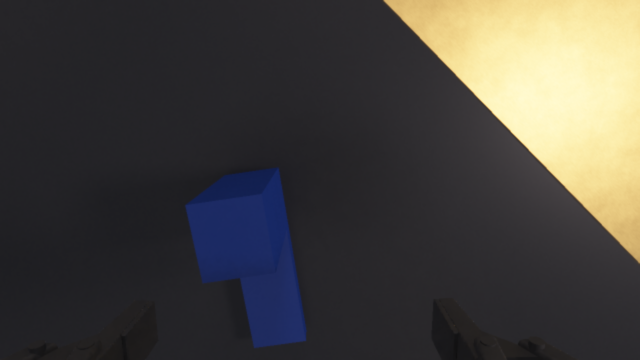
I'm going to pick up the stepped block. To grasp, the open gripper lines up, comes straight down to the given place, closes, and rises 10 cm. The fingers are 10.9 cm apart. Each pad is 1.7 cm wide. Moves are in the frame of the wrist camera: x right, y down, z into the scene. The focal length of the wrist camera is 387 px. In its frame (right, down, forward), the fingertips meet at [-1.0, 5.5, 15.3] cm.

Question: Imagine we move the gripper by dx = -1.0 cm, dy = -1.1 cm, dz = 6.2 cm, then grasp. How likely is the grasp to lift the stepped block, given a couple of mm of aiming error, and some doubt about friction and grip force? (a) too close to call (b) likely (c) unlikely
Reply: a

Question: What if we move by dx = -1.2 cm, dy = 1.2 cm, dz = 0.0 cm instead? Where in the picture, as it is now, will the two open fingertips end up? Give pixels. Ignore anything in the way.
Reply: [125, 351] and [400, 348]

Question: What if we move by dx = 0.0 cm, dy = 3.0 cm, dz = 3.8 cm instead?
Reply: [189, 353] and [410, 351]

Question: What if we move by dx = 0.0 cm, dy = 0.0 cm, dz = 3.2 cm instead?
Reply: [185, 296] and [412, 294]
